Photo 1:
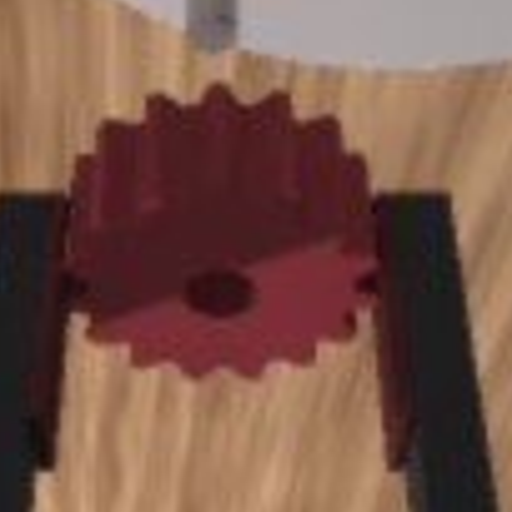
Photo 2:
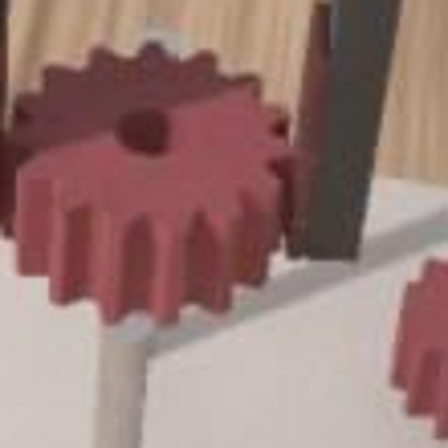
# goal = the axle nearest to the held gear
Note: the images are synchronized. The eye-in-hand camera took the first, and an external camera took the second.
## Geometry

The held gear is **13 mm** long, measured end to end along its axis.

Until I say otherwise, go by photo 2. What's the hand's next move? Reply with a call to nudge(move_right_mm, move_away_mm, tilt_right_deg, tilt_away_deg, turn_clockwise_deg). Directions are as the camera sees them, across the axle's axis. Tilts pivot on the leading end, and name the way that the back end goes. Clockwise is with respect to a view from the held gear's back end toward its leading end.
nudge(-0.9, 4.5, 0, 0, 0)
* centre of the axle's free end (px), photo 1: (212, 33)
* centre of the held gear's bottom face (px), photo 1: (220, 189)
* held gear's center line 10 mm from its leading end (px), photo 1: (221, 267)
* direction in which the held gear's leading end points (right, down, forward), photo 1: [-0.01, -0.76, 0.65]
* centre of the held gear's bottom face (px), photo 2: (141, 230)
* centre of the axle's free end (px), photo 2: (126, 324)
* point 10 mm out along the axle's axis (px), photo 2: (131, 258)
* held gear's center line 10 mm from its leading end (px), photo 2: (148, 157)
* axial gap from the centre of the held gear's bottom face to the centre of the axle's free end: 18.3 mm
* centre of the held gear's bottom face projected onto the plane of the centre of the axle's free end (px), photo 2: (132, 353)
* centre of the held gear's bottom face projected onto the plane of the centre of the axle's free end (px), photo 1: (220, 65)
